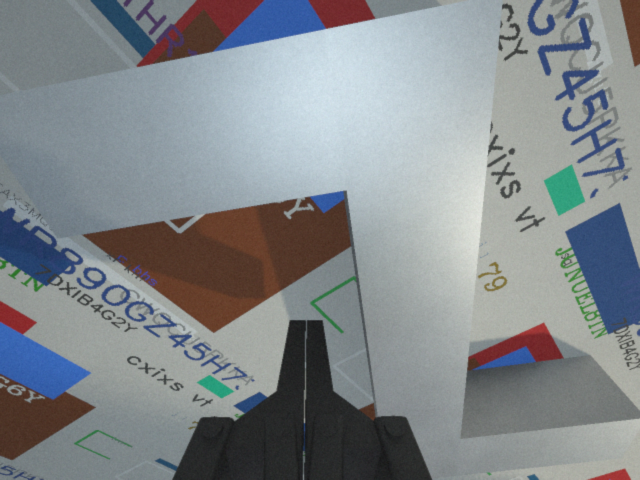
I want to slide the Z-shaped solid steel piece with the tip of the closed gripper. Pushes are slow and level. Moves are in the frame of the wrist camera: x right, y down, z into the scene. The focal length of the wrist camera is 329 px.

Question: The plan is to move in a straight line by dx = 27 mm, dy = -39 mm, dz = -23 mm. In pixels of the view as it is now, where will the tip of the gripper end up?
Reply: (404, 214)

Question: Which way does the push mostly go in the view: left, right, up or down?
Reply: up

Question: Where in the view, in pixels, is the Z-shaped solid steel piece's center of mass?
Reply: (407, 315)

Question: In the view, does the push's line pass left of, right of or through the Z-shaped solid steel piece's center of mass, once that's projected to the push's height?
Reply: Left of it

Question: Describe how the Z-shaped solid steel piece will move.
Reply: It slides, and turns clockwise by about 10° (seen from above).

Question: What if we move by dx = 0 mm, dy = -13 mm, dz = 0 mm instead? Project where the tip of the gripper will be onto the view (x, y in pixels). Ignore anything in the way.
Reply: (305, 299)

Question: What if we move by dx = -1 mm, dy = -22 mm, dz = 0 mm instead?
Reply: (303, 272)
